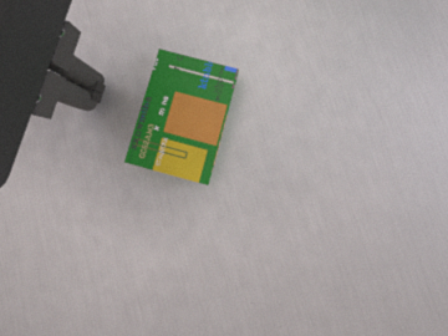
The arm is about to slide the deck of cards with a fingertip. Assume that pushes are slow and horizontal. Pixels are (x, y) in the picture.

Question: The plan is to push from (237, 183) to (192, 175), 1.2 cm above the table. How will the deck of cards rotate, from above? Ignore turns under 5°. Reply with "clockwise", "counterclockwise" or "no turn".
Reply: clockwise
